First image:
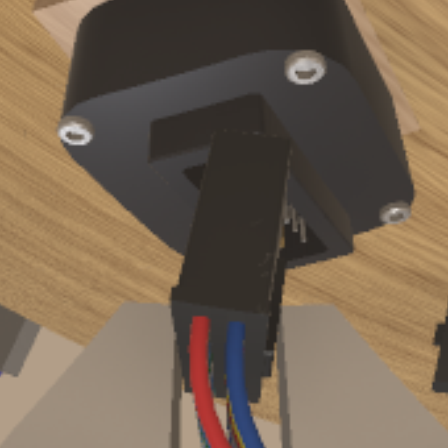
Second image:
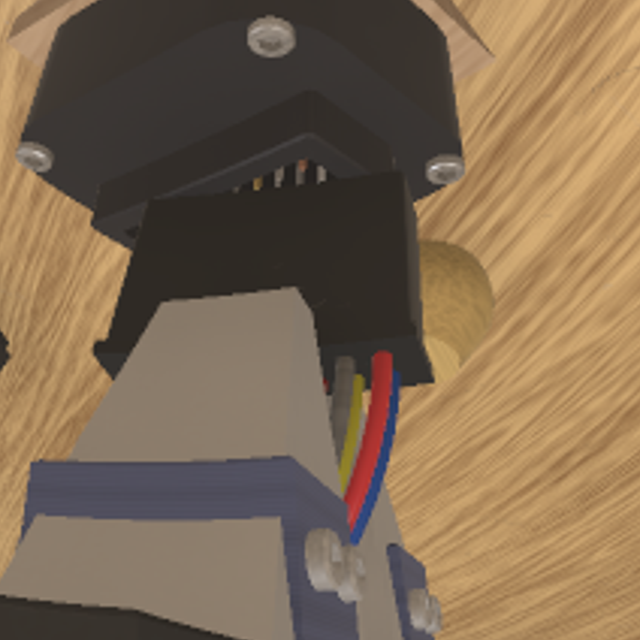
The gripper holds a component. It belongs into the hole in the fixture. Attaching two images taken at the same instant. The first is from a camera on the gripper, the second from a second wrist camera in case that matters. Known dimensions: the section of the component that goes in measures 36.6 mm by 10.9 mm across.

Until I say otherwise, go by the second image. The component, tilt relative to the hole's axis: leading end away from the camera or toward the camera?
away
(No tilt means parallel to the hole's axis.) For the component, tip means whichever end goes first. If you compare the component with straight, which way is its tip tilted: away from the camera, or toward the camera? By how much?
Away from the camera, 11 degrees
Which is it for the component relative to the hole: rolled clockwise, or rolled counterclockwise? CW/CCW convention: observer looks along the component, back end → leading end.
clockwise
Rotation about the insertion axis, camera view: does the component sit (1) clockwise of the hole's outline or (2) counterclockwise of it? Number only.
1
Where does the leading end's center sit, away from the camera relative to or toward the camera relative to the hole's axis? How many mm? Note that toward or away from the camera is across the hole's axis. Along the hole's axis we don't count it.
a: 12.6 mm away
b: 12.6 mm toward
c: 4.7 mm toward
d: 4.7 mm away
c
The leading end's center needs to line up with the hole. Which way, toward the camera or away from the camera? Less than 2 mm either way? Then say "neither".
away
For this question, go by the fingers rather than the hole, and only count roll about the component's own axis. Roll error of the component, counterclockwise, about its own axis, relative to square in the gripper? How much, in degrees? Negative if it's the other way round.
0
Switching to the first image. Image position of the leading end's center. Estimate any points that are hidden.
(249, 200)
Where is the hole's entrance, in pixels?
(261, 215)
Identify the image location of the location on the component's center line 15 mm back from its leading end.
(235, 282)
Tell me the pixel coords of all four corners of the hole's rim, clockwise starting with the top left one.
(179, 169), (247, 152), (330, 250), (272, 264)
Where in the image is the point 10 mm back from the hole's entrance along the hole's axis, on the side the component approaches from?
(265, 267)
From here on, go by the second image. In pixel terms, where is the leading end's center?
(280, 212)
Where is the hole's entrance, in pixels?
(233, 216)
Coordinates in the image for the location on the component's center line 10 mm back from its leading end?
(273, 265)
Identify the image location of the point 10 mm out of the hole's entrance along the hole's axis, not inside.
(228, 274)
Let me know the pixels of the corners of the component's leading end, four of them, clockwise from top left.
(144, 197), (403, 167), (418, 219), (171, 246)
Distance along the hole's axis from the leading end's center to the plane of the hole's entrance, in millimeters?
1.5 mm
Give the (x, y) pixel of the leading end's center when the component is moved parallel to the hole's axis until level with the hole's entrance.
(280, 203)
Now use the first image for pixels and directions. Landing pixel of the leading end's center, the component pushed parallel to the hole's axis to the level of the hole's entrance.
(249, 192)
